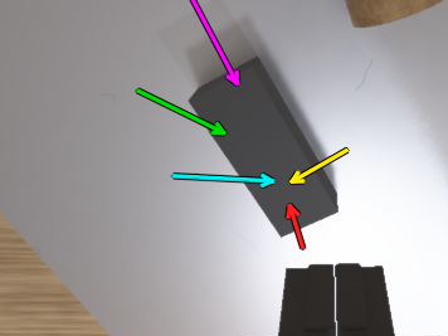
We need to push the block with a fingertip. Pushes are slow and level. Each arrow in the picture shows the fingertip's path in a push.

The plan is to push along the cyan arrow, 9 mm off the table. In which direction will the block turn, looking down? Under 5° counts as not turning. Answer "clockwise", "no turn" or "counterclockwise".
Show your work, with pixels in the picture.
The push goes from (173, 176) to (272, 181).
In the picture, it goes mostly right.
The center of mass is at (270, 151).
The push's line passes below the center of mass.
Pushing right, below the center of mass, turns it counterclockwise.
Answer: counterclockwise
